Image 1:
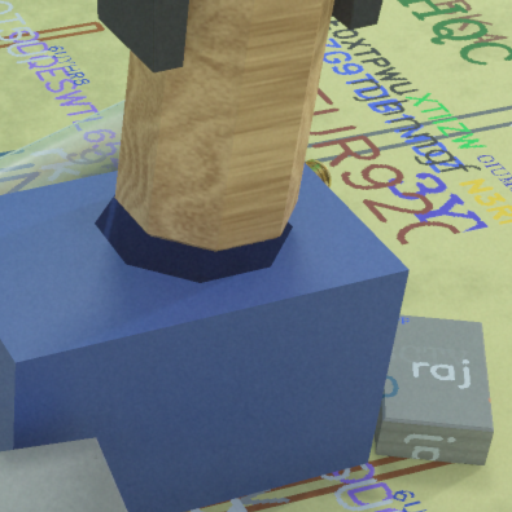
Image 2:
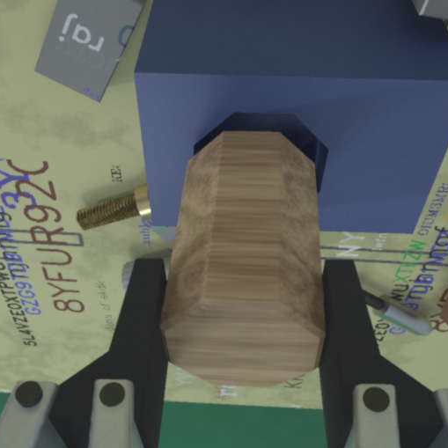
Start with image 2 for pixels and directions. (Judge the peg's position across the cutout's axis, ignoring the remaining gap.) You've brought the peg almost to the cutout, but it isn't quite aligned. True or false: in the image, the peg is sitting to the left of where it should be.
True
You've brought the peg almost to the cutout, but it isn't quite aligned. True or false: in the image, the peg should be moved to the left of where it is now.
False
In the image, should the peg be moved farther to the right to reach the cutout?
Yes
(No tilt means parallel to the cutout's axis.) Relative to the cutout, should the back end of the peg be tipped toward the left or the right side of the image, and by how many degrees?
Toward the right side, 2 degrees
